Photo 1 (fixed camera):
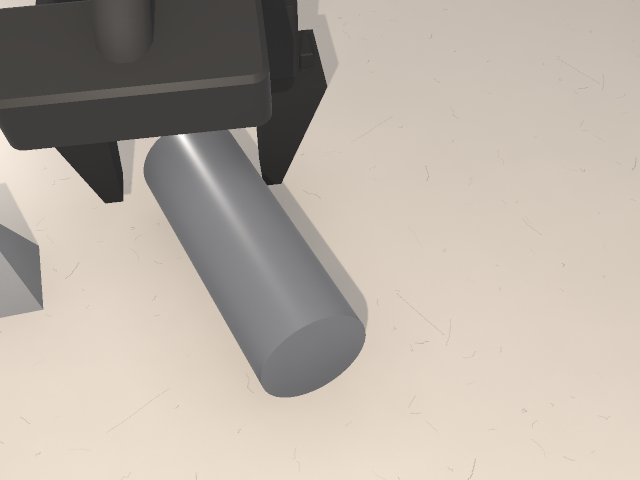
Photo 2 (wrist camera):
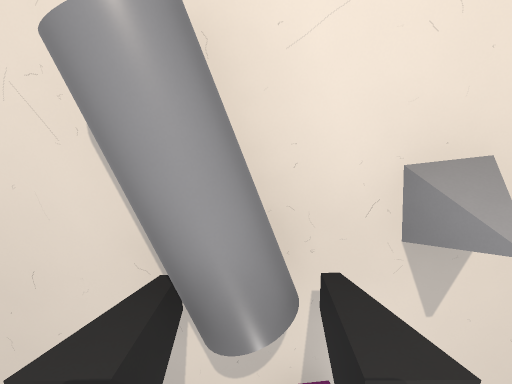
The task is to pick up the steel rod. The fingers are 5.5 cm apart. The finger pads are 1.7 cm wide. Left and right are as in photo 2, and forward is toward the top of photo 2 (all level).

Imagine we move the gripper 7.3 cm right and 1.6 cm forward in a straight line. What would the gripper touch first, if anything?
The steel rod
